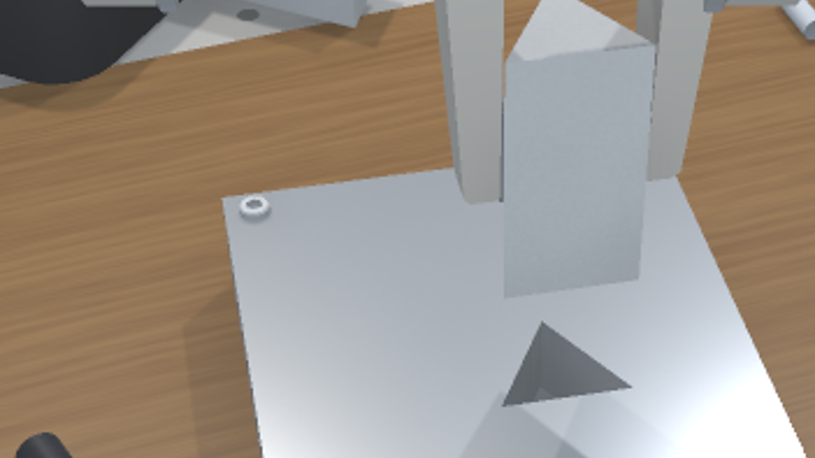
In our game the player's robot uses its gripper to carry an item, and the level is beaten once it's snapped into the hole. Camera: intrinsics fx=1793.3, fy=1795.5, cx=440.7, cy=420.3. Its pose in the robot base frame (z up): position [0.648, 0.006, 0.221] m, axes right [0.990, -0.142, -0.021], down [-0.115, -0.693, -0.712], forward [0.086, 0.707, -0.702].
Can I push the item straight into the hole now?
Yes. It's lined up and straight, so push it straight in.
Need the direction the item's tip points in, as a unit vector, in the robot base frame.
[0.00, 0.00, -1.00]
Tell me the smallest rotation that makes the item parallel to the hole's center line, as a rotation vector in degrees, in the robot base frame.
[0, 0, 0]
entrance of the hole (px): (558, 371)
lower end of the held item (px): (562, 264)
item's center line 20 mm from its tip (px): (565, 158)
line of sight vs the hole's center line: 47.0°
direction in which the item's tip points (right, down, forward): [0.02, 0.71, 0.70]
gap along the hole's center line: 22.6 mm
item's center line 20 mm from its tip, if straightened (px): (565, 158)
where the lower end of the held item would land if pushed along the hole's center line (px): (558, 371)
